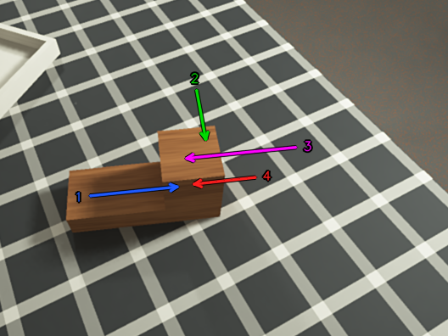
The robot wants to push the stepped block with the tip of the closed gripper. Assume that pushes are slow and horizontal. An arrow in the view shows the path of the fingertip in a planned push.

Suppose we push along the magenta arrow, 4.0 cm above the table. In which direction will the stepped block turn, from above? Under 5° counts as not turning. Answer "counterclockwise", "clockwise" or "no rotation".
no rotation
